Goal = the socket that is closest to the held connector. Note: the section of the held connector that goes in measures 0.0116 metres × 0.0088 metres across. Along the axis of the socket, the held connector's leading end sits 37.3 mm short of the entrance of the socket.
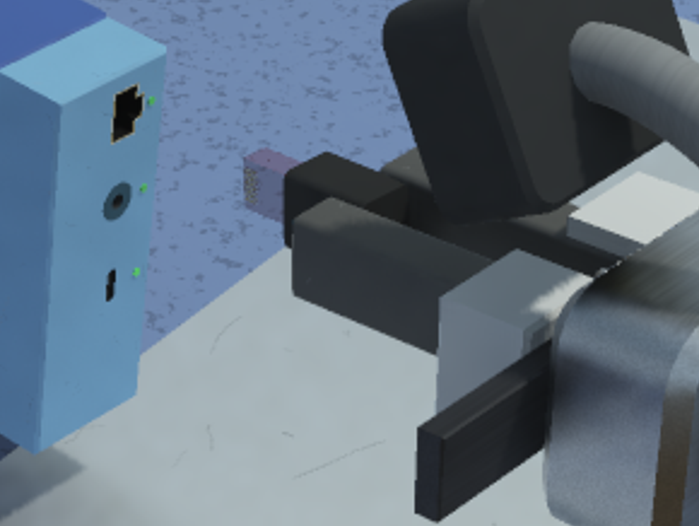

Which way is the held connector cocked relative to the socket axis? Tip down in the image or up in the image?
down

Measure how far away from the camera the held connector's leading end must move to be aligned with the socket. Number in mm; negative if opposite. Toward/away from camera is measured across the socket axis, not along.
1

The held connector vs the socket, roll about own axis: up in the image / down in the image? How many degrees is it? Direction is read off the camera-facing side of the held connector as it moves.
down, 1°

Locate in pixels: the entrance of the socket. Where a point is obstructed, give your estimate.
(124,113)

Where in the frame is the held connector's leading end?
(254,177)

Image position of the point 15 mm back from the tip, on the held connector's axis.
(305,198)

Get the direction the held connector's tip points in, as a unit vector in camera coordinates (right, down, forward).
[-0.63, -0.39, 0.67]

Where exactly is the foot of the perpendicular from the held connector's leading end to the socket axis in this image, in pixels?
(253,182)

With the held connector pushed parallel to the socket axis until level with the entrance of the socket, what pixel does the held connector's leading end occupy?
(124,108)

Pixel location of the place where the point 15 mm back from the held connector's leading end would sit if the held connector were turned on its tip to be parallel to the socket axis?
(308,206)
